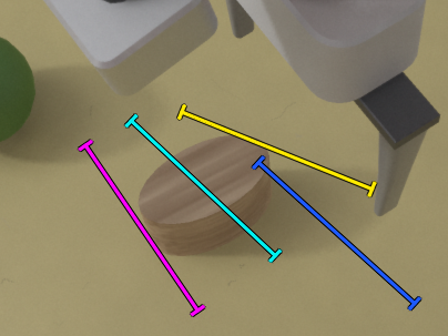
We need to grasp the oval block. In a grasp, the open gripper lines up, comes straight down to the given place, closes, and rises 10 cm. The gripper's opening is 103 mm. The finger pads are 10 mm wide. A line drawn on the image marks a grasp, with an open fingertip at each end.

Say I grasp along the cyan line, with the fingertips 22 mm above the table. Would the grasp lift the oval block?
Yes.
